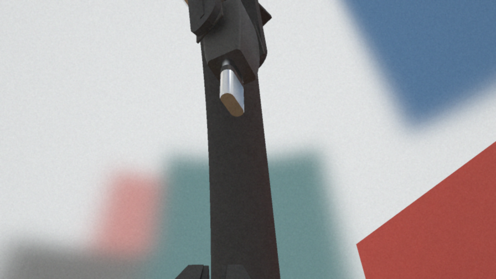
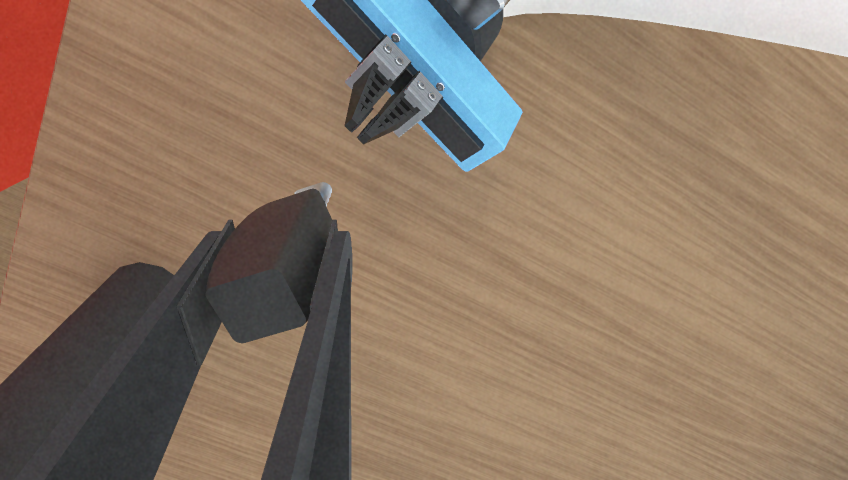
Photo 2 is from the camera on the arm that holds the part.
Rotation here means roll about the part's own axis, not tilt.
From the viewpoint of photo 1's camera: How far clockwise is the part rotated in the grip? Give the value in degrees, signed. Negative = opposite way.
19

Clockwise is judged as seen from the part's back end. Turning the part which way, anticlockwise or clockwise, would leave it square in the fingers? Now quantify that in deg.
19° clockwise

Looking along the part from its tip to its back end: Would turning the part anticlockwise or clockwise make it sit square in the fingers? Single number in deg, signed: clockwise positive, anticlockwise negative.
-19

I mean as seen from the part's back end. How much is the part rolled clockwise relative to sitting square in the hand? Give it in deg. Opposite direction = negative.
-19
